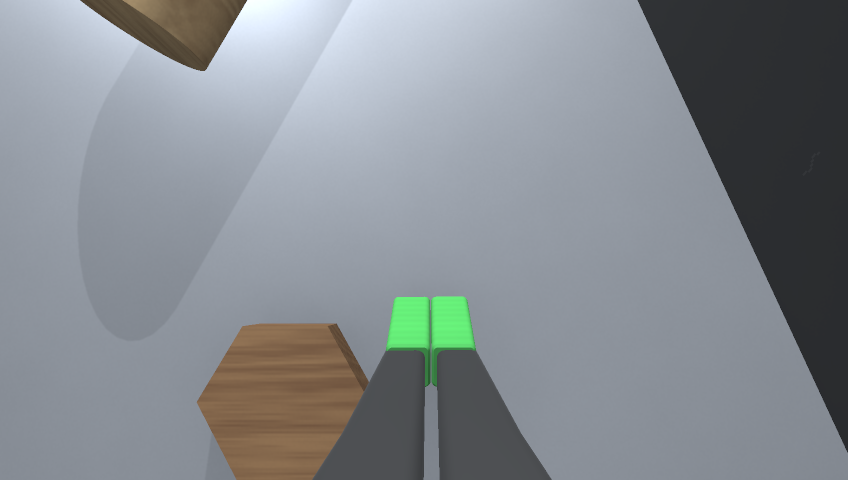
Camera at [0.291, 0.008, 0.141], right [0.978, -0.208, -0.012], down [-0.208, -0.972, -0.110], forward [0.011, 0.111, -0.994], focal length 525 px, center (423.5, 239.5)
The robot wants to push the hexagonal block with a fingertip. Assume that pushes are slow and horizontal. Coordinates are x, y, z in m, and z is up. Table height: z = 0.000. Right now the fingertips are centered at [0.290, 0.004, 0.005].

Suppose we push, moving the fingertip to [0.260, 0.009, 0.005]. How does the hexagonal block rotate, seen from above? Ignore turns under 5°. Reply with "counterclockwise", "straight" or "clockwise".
counterclockwise

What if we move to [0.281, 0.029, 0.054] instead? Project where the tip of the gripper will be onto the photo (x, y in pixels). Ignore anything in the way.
[346, 189]

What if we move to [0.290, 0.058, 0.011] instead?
[386, 108]
